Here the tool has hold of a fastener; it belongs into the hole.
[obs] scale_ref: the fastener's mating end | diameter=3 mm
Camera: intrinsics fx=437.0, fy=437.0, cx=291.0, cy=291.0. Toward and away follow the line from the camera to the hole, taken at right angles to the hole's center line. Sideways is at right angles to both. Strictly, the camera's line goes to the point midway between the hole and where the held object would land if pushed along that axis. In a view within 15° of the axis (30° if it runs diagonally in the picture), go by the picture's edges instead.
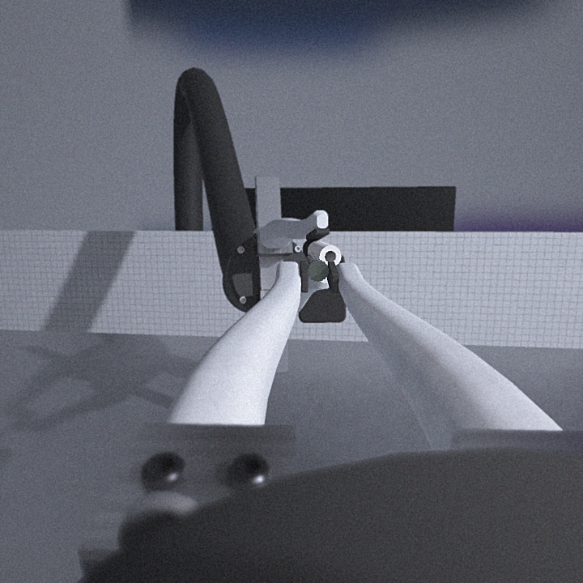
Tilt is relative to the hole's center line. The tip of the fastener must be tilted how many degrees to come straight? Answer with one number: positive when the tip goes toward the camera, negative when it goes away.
+8°
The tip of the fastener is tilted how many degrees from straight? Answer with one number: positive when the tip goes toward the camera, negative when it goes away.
-8°
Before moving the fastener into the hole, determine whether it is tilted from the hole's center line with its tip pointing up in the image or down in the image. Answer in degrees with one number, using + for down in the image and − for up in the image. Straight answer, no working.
-7
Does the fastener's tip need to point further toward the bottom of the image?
Yes
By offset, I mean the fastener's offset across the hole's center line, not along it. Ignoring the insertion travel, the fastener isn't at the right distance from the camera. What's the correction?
Move it farther from the camera.
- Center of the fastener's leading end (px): (310, 255)
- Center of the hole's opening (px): (330, 256)
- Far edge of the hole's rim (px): (335, 259)
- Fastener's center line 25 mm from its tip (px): (317, 270)
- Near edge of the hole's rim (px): (325, 254)
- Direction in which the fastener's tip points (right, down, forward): [-0.05, -0.28, 0.96]
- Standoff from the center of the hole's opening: 0.4 mm
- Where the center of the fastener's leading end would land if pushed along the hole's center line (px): (310, 255)
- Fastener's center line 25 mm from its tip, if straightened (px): (330, 265)
